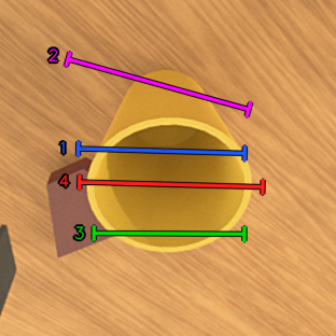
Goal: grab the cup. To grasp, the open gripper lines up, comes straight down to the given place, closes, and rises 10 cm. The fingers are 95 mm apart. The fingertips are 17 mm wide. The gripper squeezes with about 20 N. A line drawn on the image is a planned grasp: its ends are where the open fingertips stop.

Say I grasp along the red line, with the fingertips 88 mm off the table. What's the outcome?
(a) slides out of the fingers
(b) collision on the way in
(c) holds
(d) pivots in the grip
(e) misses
c
